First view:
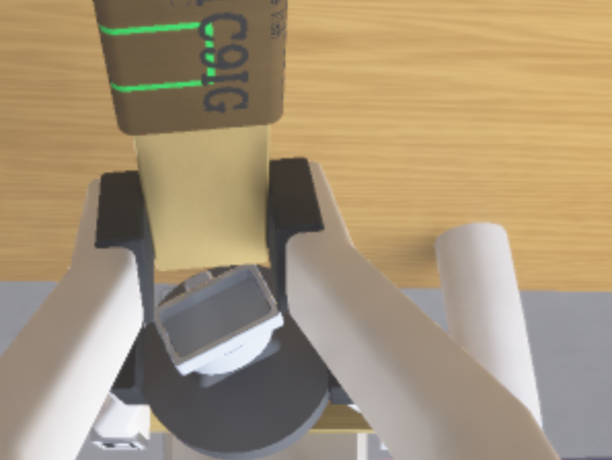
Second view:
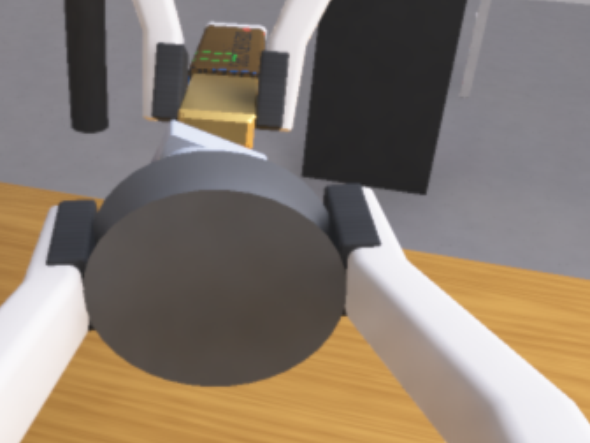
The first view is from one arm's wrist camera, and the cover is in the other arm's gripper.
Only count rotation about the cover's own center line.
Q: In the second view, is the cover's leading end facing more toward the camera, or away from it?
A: Away
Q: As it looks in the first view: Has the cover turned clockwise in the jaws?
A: No
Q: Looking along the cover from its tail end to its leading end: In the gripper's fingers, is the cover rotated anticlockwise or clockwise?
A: Clockwise
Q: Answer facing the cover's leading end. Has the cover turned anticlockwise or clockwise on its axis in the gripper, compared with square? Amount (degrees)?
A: Anticlockwise, 27°
